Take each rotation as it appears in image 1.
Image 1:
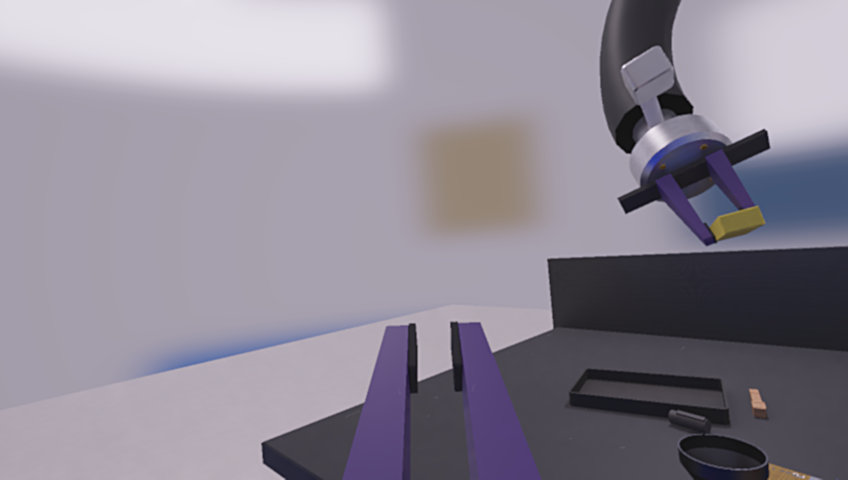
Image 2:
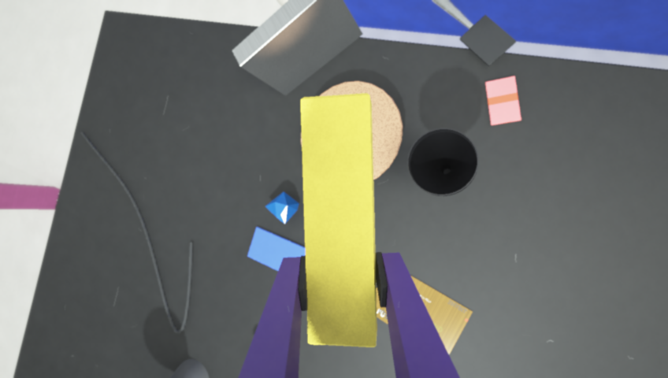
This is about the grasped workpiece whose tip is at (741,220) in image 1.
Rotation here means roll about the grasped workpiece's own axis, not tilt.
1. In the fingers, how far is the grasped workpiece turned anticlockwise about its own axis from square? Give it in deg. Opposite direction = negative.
-9
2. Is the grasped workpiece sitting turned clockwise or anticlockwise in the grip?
Clockwise
